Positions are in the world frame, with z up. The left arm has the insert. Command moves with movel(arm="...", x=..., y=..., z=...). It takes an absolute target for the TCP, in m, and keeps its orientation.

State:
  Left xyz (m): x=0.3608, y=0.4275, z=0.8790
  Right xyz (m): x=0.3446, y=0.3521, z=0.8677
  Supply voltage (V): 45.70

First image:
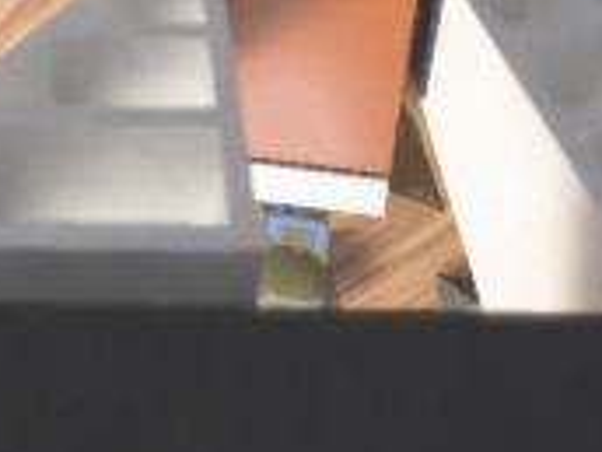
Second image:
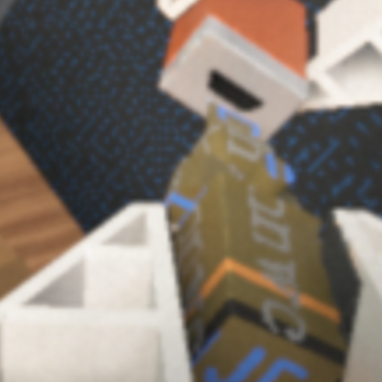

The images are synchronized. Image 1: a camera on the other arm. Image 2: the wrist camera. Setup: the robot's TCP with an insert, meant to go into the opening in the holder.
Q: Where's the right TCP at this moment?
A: x=0.3446, y=0.3521, z=0.8677
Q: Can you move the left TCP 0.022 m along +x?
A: movel(arm="left", x=0.3828, y=0.4275, z=0.8790)
